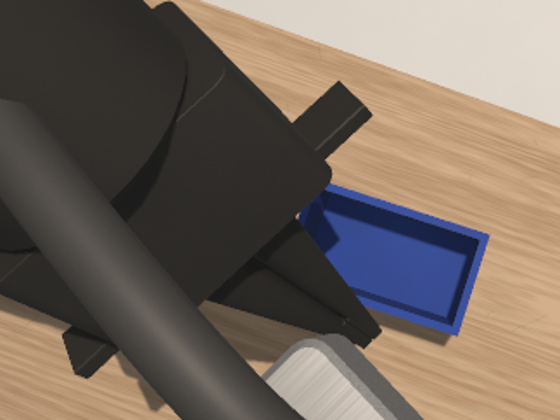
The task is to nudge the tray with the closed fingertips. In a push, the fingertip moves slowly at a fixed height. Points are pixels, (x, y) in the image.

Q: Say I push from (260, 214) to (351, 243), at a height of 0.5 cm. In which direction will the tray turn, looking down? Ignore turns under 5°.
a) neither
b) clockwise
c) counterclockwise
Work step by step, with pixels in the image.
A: In the image, it goes mostly right.
The center of mass is at (388, 256).
The push's line passes through the center of mass.
Pushing right, through the center of mass, slides it with almost no turn.
Answer: a
